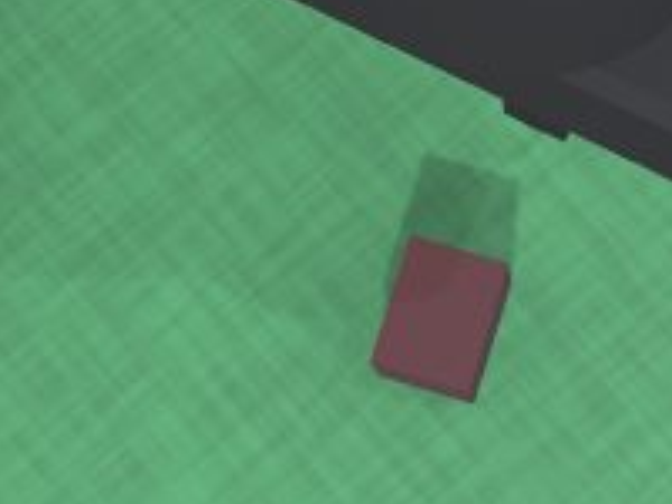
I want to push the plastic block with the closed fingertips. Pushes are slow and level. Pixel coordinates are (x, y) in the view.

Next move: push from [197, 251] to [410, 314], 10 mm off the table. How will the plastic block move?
It slides along with almost no turn.
